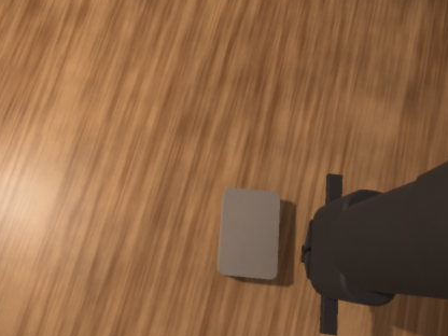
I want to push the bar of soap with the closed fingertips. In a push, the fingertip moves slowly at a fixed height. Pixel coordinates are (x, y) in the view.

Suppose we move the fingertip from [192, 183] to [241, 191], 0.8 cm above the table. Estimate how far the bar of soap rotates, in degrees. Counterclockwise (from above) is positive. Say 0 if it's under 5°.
-21
